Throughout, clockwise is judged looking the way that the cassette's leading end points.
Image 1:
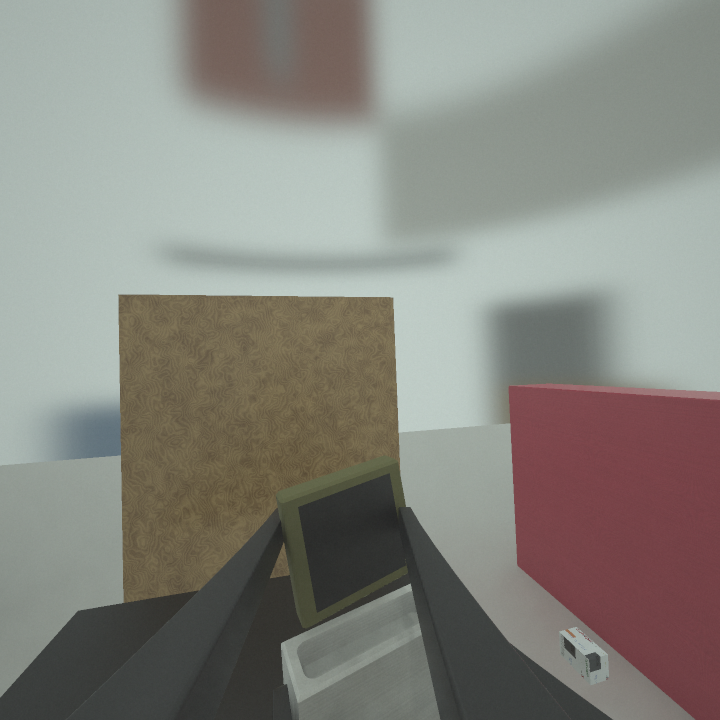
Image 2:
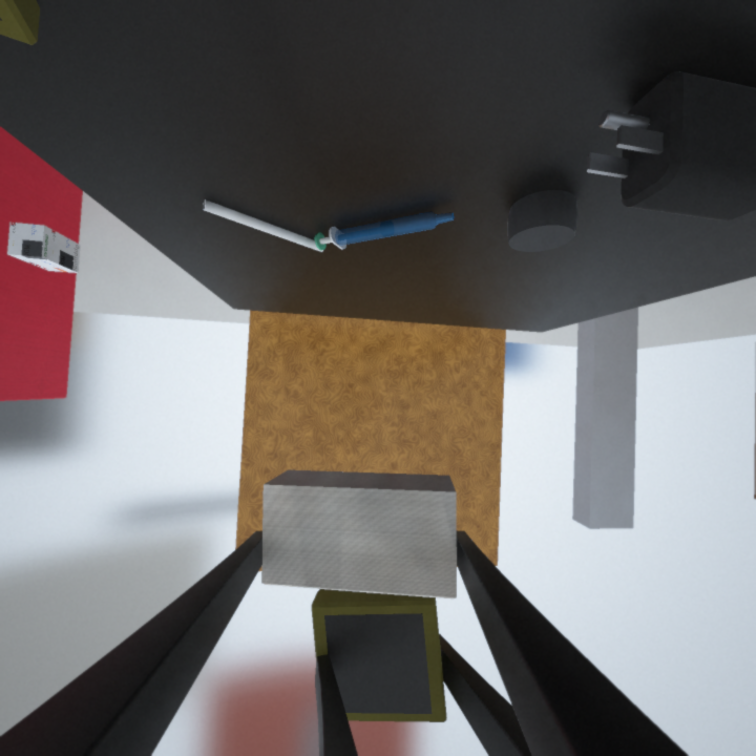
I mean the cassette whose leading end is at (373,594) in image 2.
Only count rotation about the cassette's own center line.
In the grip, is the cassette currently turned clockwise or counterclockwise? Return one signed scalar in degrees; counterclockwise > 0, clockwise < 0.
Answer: 26
